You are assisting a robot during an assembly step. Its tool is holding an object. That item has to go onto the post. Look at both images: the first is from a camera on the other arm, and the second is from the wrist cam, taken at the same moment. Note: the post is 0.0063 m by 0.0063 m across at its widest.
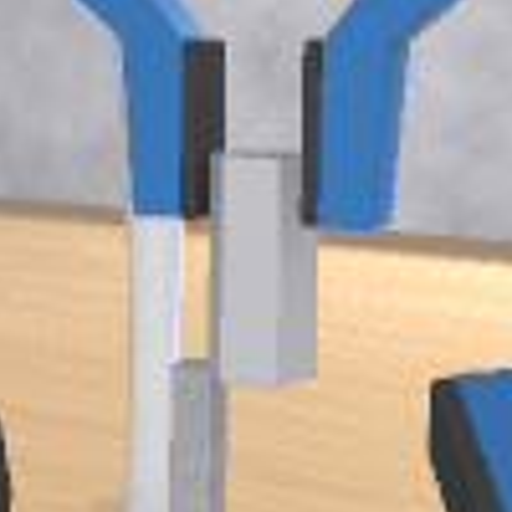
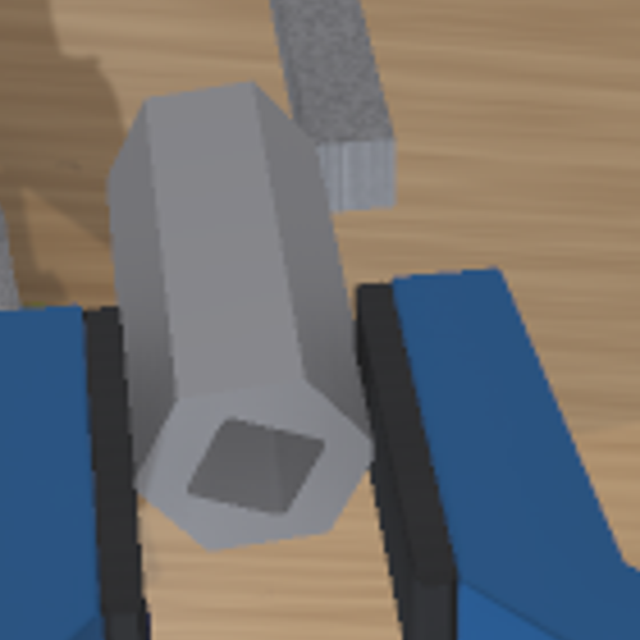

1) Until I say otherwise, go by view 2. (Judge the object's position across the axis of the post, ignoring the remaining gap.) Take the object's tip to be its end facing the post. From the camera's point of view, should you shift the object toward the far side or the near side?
The far side

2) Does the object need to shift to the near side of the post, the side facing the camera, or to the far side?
far

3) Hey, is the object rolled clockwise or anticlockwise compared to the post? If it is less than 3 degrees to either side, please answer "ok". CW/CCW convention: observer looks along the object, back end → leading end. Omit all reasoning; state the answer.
Clockwise

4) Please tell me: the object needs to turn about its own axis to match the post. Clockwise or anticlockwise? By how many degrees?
Anticlockwise, 24 degrees

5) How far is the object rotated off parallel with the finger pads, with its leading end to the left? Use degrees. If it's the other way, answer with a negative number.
0

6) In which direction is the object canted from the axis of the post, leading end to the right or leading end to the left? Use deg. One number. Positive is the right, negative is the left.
0
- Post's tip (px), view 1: (199, 363)
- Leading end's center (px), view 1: (261, 373)
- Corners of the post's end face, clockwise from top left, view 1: (170, 365), (187, 357), (229, 361), (212, 370)
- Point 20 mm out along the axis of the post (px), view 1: (201, 222)
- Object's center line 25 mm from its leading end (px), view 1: (263, 190)
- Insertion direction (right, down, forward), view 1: [-0.01, 1.00, 0.07]
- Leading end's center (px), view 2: (211, 159)
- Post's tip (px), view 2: (352, 176)
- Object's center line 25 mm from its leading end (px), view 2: (246, 409)
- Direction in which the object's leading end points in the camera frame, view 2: [-0.06, -0.53, 0.85]
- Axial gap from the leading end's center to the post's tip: 0.2 mm
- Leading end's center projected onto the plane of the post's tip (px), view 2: (210, 158)
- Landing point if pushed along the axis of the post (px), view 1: (261, 375)
